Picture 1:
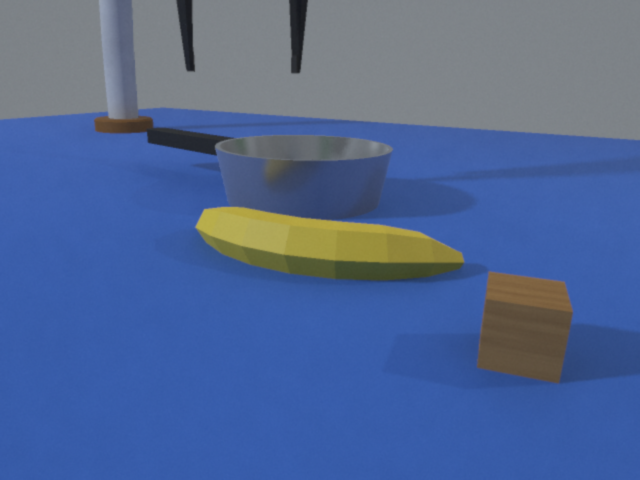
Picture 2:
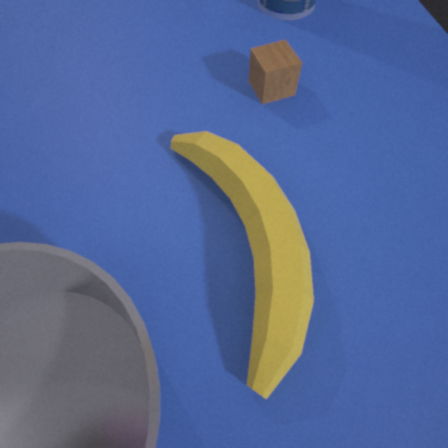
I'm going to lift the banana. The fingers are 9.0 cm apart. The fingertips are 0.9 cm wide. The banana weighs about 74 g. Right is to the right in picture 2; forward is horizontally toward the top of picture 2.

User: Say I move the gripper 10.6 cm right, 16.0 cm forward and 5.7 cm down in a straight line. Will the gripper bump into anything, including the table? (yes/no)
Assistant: no
